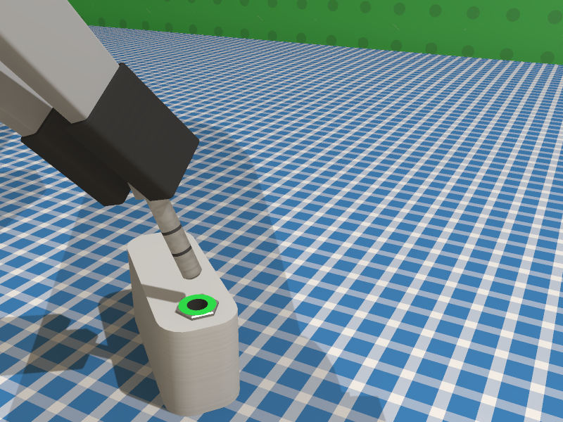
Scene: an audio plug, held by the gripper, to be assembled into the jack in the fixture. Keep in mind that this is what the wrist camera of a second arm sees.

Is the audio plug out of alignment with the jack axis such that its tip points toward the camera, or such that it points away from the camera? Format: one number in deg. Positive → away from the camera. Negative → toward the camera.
-6
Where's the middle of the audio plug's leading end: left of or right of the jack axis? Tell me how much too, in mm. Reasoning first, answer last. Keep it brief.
Tip at (193, 275), jack at (197, 304)
Gap along the axis ≈ 8.6 mm
Pushed straight in, it lands at (195, 299)
Its miss has a component of 1.9 px left
Scale that way ≈ 3.2 px/mm
Offset = 1.9 / 3.2 = 0.6 mm
Final answer: left, 0.6 mm
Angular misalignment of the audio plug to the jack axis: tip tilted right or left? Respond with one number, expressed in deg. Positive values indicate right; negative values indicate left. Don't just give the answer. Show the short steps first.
Tip at (193, 275)
20 mm back along its center line: (167, 220)
If it were straight, that would be at (190, 217)
The difference has a component of 23.0 px left
At about 3.39 px/mm, that's 23.0 / 3.39 = 6.8 mm
Its top leans asin(6.8 / 20) = 20° that way, so its tip points right
Final answer: +20
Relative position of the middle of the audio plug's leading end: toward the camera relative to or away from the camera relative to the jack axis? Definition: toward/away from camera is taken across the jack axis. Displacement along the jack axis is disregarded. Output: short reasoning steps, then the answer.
Tip at (193, 275), jack at (197, 304)
Gap along the axis ≈ 8.6 mm
Pushed straight in, it lands at (195, 299)
Its miss has a component of 5.6 px away from the camera
Scale that way ≈ 1.73 px/mm
Offset = 5.6 / 1.73 = 3.2 mm
Final answer: away
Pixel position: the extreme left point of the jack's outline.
(186, 305)
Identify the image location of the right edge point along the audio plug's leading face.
(200, 273)
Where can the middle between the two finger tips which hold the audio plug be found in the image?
(150, 174)
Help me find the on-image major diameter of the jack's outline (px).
21 px
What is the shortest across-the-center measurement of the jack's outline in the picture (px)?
11 px
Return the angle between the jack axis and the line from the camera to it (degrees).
57 deg
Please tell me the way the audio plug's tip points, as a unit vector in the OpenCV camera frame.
[0.34, 0.87, 0.35]
